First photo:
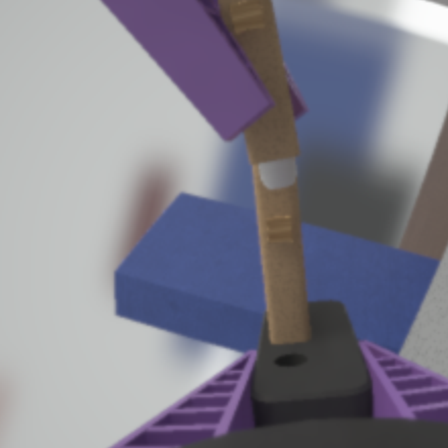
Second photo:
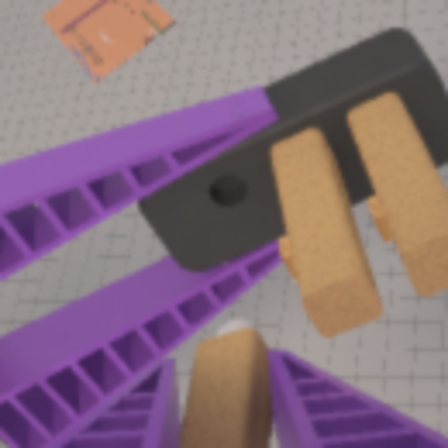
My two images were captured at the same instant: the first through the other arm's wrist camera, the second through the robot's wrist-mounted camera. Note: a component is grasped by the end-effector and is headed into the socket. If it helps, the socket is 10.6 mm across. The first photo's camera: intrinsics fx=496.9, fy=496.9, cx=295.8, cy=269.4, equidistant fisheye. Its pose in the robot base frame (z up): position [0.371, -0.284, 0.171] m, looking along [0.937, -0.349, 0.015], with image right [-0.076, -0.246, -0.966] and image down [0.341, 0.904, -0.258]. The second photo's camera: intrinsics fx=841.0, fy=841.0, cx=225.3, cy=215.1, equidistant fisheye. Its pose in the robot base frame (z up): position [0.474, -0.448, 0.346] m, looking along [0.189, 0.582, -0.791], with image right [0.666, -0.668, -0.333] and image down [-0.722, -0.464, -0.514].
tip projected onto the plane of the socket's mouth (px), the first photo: x=297, y=362
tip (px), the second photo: x=240, y=331
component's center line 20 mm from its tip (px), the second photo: x=231, y=395
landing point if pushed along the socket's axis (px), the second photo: x=225, y=199
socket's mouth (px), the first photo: x=290, y=360
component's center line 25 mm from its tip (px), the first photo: x=264, y=98
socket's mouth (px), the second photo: x=228, y=191
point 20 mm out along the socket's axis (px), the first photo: x=284, y=298
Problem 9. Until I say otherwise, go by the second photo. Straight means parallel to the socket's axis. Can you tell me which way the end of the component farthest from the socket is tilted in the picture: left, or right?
Left
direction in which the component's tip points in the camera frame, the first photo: [0.18, 0.92, 0.35]
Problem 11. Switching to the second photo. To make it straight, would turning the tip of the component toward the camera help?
Yes
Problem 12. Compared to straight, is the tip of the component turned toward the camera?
No
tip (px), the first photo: x=280, y=185
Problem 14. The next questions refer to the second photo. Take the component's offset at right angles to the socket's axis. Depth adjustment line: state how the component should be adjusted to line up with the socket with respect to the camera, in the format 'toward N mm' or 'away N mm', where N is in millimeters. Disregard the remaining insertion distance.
toward 2.7 mm
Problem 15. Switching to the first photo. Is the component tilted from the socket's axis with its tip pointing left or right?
right
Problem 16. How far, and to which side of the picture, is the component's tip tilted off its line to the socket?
5° to the right
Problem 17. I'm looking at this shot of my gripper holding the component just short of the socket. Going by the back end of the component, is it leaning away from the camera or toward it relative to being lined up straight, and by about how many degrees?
Toward the camera, 8°
